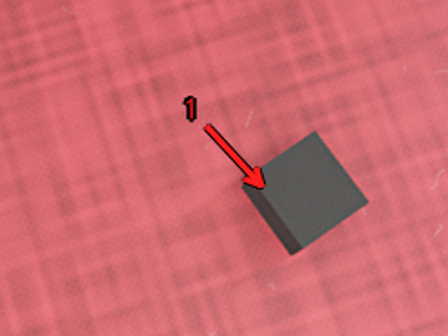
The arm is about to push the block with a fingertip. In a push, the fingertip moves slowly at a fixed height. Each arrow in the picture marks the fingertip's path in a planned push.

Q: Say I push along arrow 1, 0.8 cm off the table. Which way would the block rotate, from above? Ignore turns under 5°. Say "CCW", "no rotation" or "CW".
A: CCW
